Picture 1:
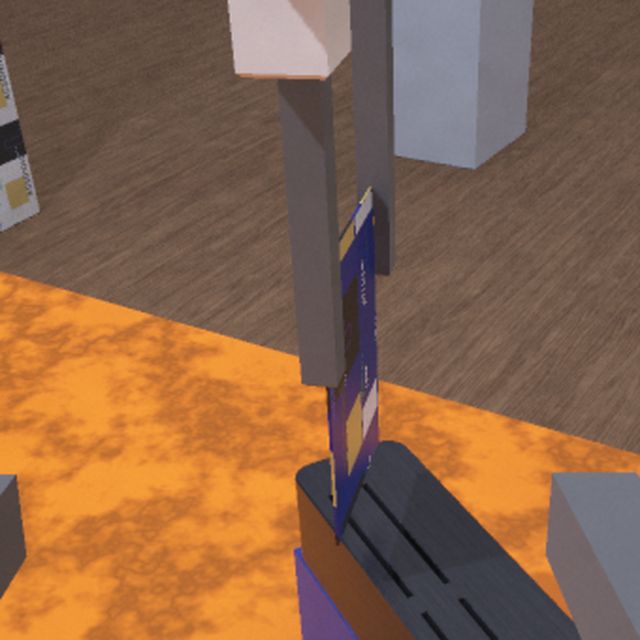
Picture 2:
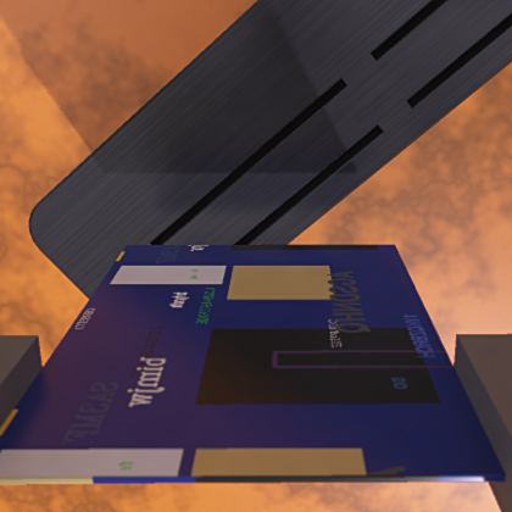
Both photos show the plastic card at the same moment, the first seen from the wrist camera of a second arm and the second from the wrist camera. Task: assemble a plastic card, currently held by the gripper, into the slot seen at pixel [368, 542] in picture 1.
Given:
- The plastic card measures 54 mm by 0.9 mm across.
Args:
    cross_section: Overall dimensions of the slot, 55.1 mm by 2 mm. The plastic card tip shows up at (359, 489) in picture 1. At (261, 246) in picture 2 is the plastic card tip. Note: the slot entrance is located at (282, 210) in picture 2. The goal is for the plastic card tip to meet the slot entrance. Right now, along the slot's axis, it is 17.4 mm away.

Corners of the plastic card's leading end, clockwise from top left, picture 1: (375, 442), (378, 442), (340, 543), (337, 542)
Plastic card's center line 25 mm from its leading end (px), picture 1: (356, 421)
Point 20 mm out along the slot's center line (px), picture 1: (366, 492)
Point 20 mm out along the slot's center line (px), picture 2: (281, 233)
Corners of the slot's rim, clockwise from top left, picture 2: (188, 282), (376, 126), (382, 133), (194, 288)
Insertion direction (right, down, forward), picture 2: [-0.01, -0.37, 0.93]
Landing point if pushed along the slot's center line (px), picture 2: (263, 225)
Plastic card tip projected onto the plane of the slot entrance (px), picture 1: (361, 532)
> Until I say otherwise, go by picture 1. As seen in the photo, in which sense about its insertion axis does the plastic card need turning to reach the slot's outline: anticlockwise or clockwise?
anticlockwise
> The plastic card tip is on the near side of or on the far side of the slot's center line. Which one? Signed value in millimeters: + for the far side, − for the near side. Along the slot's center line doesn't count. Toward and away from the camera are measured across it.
4.9
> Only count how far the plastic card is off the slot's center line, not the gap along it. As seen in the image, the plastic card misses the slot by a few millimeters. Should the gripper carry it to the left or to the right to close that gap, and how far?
To the right, 2.2 mm
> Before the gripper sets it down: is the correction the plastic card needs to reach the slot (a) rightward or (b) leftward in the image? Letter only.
a
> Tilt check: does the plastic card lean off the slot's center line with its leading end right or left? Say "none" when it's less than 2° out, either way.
none
